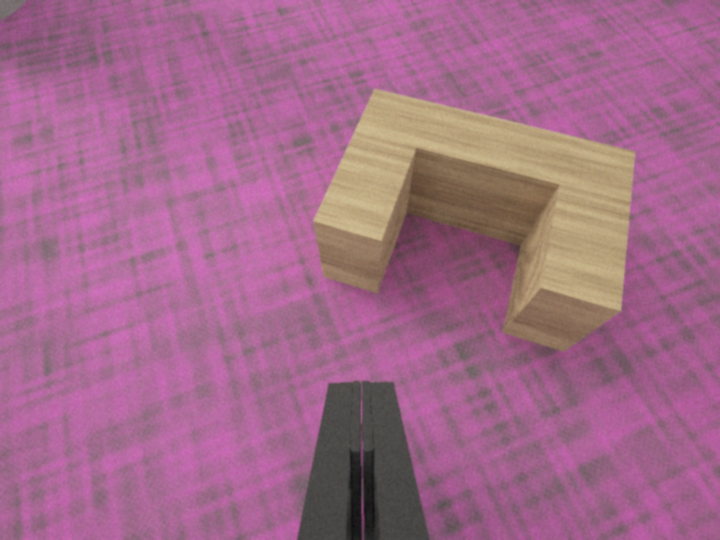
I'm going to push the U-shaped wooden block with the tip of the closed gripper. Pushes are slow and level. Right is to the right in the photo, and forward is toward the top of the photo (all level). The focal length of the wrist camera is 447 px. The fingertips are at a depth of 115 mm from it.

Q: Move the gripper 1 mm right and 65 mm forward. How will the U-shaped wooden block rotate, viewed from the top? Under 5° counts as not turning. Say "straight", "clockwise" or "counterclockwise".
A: clockwise

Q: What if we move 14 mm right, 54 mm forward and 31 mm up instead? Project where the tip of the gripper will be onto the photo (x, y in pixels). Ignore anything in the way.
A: (416, 172)

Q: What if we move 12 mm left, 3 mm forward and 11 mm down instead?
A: (317, 412)
